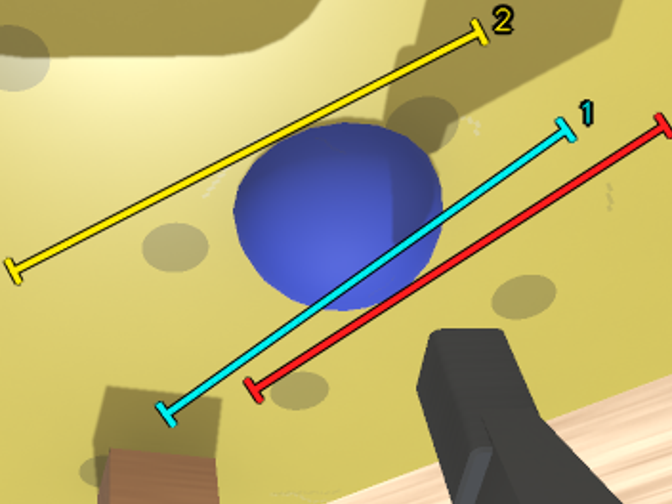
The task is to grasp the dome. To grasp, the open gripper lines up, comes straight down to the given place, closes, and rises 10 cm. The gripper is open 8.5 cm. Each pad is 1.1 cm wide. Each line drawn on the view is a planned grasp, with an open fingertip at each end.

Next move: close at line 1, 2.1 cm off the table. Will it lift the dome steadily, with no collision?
No.
